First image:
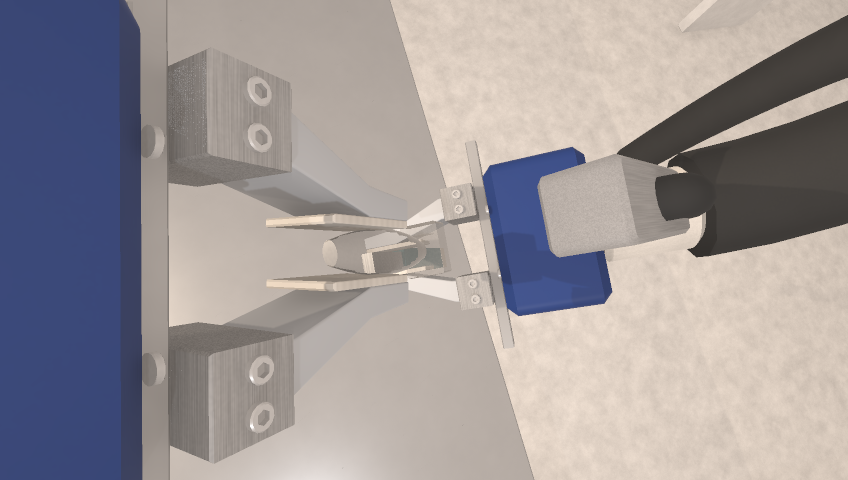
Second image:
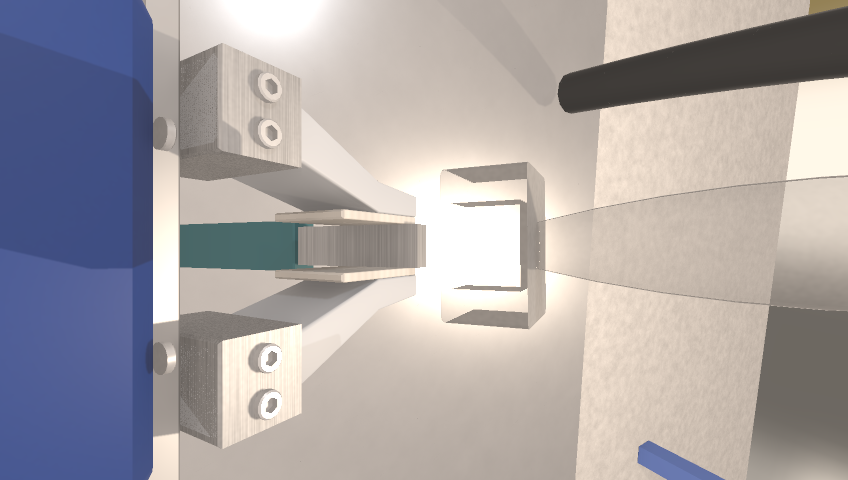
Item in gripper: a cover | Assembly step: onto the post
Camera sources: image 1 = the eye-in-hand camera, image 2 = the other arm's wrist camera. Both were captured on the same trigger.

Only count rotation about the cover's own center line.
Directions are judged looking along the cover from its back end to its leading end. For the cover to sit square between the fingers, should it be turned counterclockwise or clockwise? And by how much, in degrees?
10° clockwise
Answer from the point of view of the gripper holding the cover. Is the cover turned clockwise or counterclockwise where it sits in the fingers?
counterclockwise
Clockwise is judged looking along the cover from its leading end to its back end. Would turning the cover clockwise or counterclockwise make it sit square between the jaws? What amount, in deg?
10° counterclockwise
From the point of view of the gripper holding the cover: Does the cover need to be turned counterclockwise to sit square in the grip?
no
